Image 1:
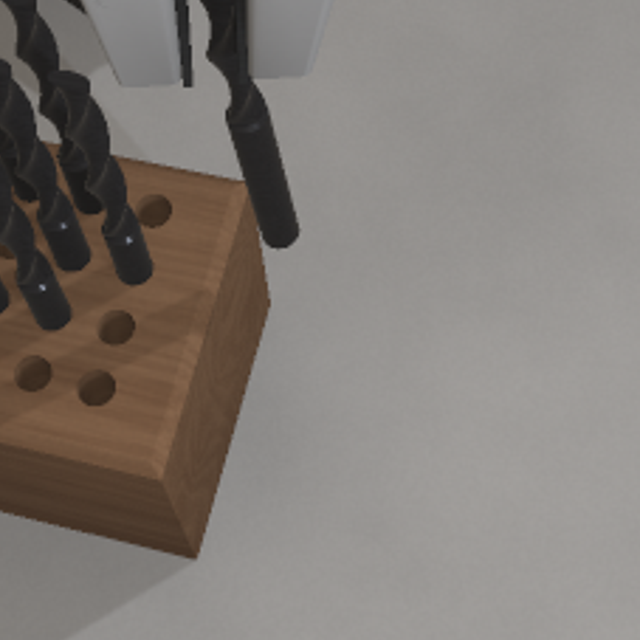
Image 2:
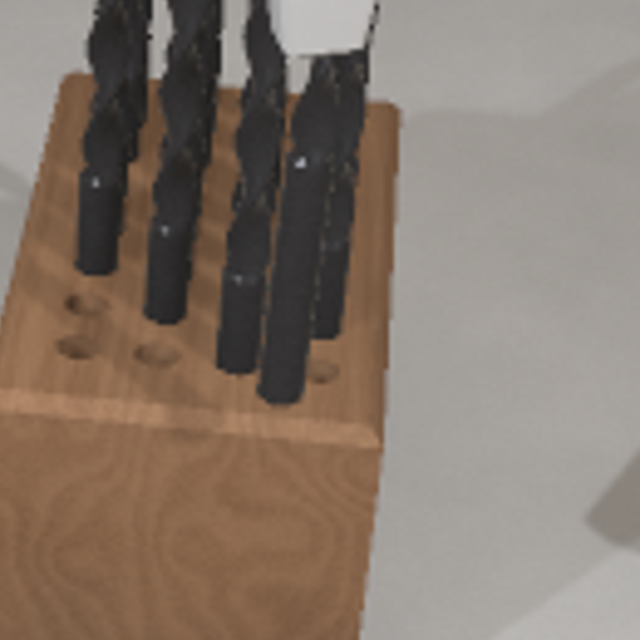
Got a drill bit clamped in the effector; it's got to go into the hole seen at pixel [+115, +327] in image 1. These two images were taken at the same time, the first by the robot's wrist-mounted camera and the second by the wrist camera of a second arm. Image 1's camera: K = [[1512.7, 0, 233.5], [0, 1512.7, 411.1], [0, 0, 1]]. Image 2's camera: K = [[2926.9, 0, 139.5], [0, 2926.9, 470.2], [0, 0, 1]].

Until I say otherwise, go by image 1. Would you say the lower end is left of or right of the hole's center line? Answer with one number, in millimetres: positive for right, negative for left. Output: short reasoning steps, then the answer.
Lower end at (280, 233), hole at (115, 327)
Gap along the axis ≈ 8.9 mm
Pushed straight in, it lands at (285, 264)
Its miss has a component of 179.8 px right
Scale that way ≈ 7.53 px/mm
Offset = 179.8 / 7.53 = 23.9 mm
So: +23.9
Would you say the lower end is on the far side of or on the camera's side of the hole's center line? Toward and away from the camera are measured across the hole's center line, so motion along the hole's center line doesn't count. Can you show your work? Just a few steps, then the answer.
Image 1: lower end at (280, 233), hole at (115, 327)
Image 2: lower end at (279, 397), hole at (157, 354)
Let g be the gap along the axis, d the offset away from image 1's camera, and s the offset to the right in image 1
s ≈ 23.9 mm
In image 1 it looks 3.1 mm out along the axis: 0.43 g + 0.9 d - 0.13 s = 3.1
In image 2 it looks -3.6 mm out along the axis: 0.84 g + 0.24 d - 0.49 s = -3.6
Solving: g = 8.9 mm, d = 2.6 mm
So: Far side
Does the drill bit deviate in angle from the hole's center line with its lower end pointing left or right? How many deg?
Right, 4°
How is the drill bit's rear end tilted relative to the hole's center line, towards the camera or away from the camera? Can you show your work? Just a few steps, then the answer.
If it were straight, the drill bit would be seen about 27° from end-on
It's seen about 30° from end-on
Its rear end leans 30 - 27 = 3° away from the camera, so its lower end points towards the camera
So: Away
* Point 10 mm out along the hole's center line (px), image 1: (102, 296)
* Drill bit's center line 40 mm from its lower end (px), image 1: (227, 44)
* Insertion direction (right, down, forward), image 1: [0.09, 0.34, 0.93]
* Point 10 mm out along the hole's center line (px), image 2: (163, 278)
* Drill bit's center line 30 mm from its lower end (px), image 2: (313, 132)
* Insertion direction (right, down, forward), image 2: [-0.06, 0.81, 0.58]
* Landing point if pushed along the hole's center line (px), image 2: (272, 467)
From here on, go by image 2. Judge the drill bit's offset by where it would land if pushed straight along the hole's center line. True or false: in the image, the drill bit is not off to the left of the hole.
True
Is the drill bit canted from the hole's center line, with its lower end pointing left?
Yes
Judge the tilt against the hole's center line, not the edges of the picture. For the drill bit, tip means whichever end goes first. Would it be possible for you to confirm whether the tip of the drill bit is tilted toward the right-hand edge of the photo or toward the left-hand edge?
It is tilted toward the left-hand edge.
